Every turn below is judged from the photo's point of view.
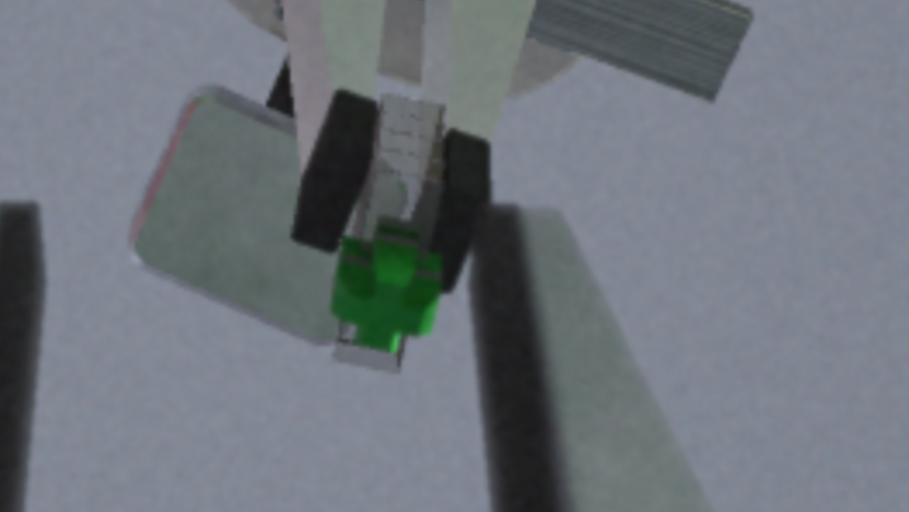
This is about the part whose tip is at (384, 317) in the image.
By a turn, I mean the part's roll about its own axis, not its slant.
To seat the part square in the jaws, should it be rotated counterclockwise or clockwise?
Clockwise
